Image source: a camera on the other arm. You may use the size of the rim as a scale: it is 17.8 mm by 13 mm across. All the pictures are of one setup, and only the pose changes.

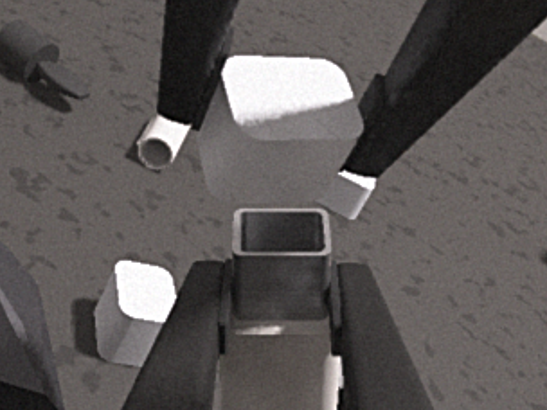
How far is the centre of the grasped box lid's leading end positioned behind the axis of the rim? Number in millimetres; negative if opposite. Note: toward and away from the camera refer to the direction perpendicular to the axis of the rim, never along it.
0.2

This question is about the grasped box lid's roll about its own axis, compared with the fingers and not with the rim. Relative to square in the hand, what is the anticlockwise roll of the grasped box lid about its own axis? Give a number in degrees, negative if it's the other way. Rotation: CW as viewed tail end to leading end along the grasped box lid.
21

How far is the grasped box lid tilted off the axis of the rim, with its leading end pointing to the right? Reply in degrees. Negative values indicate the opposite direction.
-17

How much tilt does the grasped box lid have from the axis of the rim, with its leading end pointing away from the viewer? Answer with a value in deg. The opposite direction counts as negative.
15
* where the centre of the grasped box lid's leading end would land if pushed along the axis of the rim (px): (261, 229)
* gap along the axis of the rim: 15.3 mm

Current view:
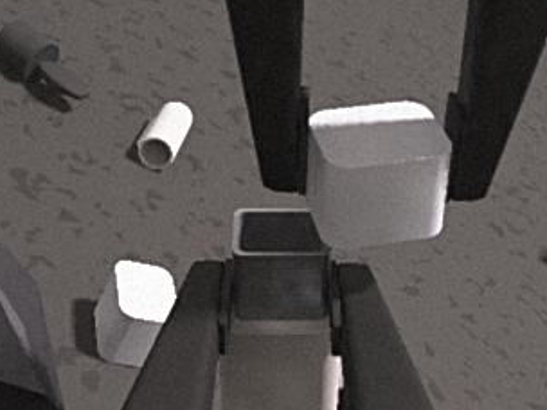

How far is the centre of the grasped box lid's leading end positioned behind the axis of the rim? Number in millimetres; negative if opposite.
1.4

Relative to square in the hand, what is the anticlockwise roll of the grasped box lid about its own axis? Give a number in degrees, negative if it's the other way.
16

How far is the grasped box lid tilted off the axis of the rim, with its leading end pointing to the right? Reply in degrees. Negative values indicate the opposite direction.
0

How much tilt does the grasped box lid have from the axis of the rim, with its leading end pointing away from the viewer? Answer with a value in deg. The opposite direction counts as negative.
0
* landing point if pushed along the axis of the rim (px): (370, 231)
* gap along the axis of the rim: 4.4 mm

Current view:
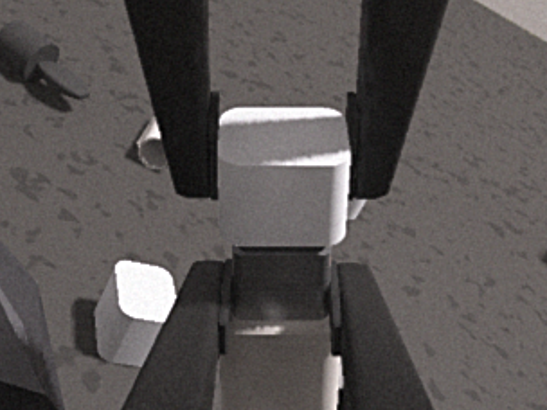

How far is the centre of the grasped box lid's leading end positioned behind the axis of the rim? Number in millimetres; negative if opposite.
0.0

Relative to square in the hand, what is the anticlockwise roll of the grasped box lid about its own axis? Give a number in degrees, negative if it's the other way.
0

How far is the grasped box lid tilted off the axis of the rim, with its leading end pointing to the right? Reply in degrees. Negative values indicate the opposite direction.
0

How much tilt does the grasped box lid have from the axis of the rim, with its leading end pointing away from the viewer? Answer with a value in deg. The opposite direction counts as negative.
0
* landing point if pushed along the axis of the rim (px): (281, 231)
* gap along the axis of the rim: 3.7 mm

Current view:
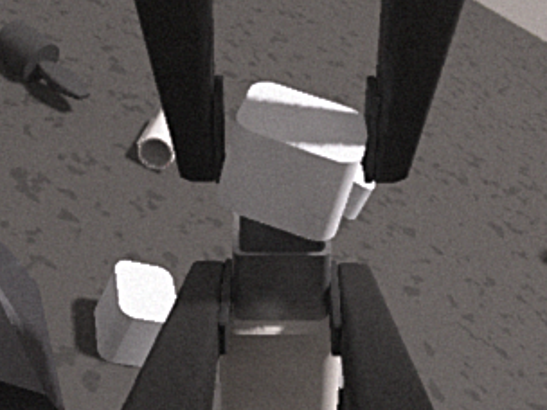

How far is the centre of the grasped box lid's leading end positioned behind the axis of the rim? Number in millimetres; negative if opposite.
2.0

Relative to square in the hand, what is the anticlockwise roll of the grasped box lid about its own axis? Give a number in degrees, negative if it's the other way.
-14

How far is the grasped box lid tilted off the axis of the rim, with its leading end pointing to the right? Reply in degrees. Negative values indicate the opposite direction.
-13

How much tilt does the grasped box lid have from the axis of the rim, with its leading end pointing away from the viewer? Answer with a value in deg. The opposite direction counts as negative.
0
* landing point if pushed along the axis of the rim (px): (280, 223)
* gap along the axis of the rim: 5.9 mm

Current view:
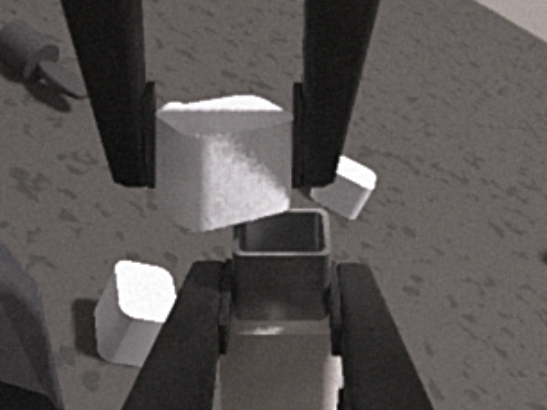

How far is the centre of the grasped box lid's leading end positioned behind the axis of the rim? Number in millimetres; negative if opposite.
4.2

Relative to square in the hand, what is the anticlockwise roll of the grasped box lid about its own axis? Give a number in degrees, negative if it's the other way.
32

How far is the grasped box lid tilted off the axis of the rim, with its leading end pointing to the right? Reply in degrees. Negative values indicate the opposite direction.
-1

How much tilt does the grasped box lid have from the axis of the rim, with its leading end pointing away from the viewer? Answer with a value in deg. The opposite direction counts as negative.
-14
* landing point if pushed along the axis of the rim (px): (223, 216)
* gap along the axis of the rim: 3.0 mm

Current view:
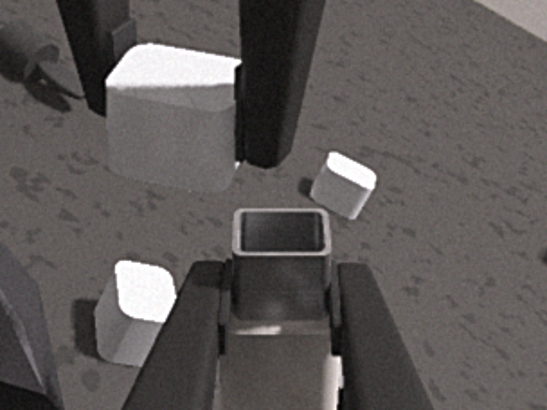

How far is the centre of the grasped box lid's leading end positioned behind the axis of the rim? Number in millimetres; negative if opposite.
5.9

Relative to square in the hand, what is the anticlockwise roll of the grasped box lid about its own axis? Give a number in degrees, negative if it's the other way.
15

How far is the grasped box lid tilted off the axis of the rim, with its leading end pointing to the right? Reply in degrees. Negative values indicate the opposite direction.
-4

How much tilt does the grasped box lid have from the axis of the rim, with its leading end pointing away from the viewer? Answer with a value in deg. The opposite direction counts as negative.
2
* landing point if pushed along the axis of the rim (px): (180, 212)
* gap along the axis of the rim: 12.8 mm

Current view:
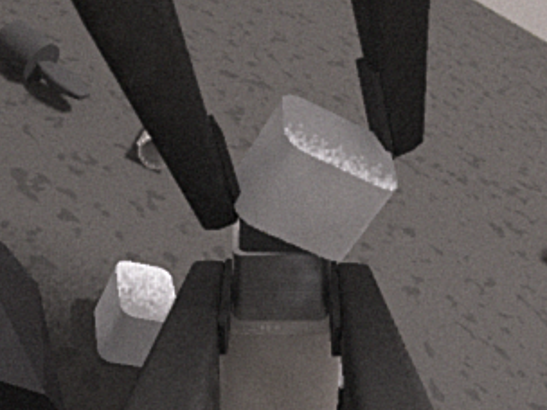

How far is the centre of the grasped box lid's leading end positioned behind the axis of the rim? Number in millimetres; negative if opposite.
-1.4

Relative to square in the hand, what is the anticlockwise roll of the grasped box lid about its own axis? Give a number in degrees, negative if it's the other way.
-24

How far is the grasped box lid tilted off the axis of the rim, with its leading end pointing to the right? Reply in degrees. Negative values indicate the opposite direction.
-29

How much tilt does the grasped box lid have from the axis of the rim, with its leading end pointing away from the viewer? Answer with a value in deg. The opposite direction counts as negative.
-3
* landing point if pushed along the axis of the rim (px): (288, 236)
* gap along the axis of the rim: 5.5 mm
